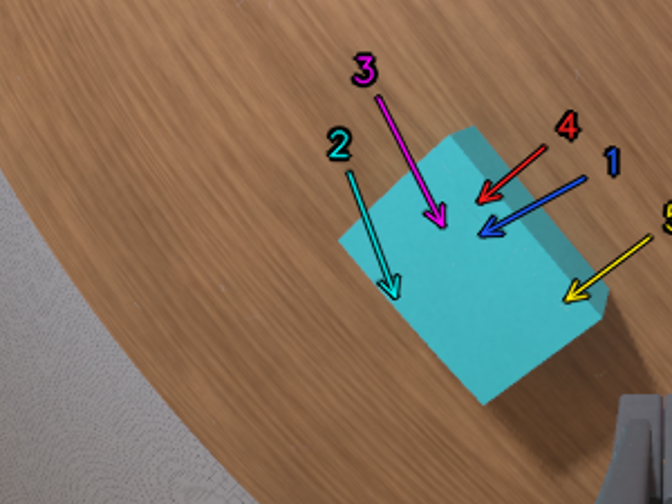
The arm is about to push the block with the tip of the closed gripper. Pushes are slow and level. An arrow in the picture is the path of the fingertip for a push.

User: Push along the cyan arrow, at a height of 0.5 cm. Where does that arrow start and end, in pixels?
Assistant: From (349, 172) to (395, 296)

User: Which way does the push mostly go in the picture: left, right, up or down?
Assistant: down

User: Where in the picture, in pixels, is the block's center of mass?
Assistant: (476, 265)

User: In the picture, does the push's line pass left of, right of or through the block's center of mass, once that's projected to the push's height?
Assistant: Left of it

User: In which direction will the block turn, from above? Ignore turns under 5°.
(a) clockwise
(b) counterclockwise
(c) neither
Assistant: b
